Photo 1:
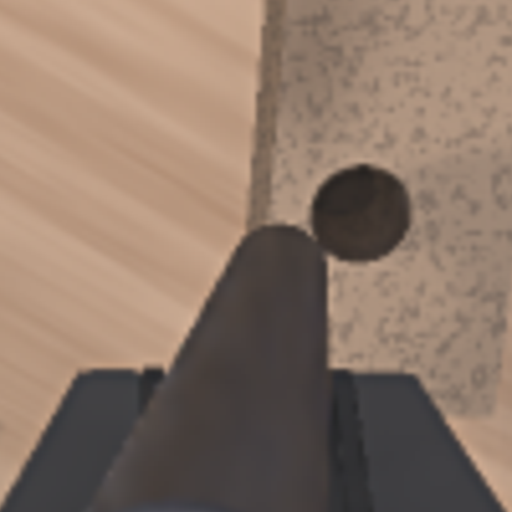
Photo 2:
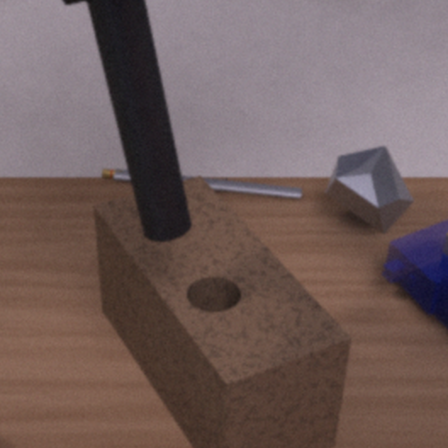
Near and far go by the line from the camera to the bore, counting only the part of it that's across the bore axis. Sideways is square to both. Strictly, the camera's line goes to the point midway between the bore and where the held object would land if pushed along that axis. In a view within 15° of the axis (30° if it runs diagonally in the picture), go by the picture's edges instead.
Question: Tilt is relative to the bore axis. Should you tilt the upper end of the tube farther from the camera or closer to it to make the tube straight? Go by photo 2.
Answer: closer

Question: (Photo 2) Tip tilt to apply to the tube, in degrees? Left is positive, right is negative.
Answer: +10.3°

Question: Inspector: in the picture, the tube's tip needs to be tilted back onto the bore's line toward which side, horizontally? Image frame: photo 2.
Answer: Left

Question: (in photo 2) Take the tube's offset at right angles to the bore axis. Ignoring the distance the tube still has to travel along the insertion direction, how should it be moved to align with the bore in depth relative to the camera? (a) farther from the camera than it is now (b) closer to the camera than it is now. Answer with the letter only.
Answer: a

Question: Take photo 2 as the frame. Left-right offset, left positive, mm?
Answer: 11.9 mm

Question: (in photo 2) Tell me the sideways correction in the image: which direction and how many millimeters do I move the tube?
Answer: Right, 11.9 mm
